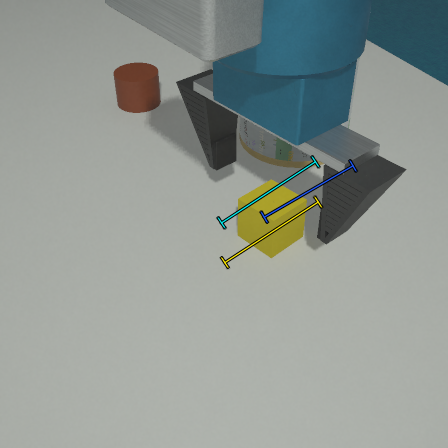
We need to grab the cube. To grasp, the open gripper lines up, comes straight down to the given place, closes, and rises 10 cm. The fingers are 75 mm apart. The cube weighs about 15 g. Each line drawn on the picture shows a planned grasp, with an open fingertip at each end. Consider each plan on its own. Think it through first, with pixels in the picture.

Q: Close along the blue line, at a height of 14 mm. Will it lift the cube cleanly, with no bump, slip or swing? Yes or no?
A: Open fingertips: (264, 217) and (353, 165)
Way in: a finger hits the cube at (271, 207).
Answer: No

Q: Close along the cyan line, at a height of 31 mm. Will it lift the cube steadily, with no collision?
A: Open fingertips: (221, 222) and (315, 161)
Way in: clear.
Between the pads: nothing. They close 5 mm short of it.
Answer: No
